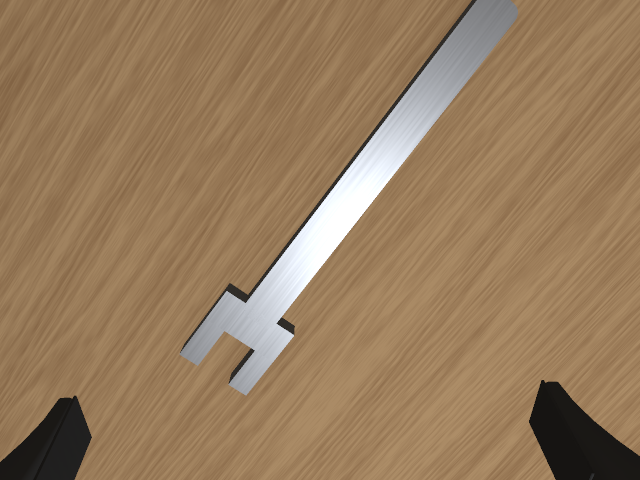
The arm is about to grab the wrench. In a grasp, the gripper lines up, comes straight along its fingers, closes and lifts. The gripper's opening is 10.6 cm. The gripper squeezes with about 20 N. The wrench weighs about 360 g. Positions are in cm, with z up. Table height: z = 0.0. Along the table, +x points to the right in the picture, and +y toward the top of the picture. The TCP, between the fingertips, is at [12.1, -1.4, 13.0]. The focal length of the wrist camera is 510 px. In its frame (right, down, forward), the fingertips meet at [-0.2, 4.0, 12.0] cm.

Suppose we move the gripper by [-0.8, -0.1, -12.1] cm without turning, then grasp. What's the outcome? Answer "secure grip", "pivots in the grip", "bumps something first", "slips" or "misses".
slips

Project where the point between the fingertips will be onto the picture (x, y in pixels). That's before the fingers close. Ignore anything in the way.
[289, 254]

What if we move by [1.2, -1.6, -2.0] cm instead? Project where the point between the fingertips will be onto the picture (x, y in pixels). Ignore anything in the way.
[354, 415]

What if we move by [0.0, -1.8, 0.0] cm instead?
[312, 473]
